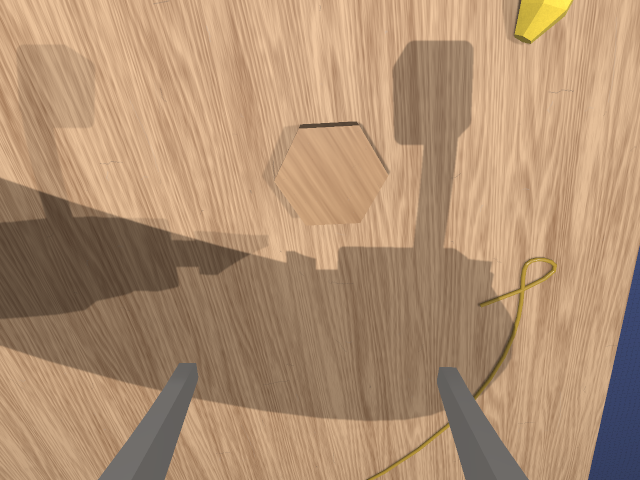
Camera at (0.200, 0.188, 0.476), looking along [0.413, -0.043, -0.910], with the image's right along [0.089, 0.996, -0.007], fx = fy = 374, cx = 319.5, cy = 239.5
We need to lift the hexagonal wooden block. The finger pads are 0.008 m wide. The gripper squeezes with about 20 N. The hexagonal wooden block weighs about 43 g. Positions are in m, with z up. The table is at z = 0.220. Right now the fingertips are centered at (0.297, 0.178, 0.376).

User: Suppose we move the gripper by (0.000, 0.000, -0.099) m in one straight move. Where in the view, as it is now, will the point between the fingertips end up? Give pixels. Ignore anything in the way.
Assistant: (319, 248)

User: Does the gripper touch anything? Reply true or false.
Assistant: false

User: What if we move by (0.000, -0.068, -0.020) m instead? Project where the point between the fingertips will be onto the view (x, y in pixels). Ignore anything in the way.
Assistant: (152, 346)

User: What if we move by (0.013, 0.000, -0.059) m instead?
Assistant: (320, 306)

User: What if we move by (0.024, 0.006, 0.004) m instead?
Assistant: (338, 428)

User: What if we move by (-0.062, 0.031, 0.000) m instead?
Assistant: (407, 196)
